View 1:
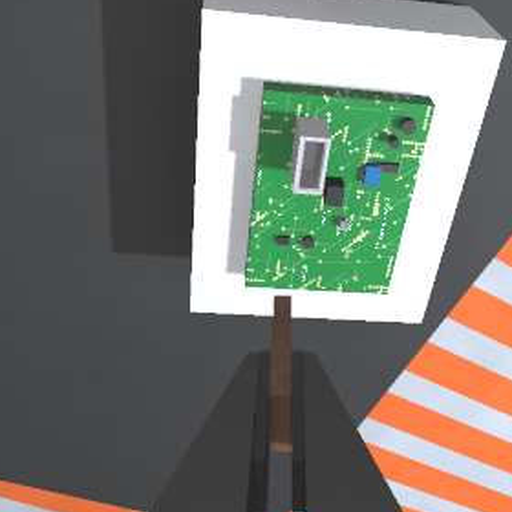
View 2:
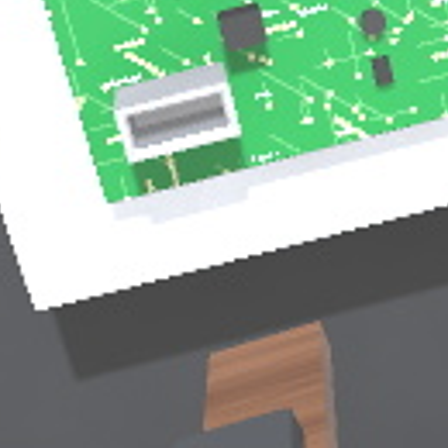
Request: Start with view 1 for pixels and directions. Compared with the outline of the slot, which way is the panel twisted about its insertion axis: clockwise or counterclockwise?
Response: It's twisted counterclockwise.

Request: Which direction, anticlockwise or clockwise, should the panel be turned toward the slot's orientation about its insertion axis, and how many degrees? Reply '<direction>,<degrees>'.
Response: clockwise,7

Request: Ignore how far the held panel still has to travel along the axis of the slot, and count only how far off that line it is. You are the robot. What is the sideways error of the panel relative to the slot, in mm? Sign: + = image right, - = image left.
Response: -14.5 mm

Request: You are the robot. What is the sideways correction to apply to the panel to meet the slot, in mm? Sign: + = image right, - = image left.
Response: +14.5 mm

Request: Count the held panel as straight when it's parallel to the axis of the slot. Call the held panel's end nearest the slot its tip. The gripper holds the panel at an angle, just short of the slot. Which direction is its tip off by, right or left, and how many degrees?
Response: Right, 3 degrees

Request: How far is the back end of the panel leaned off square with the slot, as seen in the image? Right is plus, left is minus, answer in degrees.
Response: -3°

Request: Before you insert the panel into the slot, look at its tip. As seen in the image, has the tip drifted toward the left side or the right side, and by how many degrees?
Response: The right side, 3 degrees

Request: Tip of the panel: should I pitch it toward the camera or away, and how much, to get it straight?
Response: Toward, 8°

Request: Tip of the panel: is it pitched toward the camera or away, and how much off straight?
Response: Away, 8°

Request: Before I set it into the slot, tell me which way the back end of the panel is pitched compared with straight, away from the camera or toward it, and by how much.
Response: Toward the camera by 8°

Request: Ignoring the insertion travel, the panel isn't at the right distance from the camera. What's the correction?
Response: Bring it closer to the camera.

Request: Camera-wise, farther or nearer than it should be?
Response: Farther

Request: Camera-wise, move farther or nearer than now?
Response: Nearer
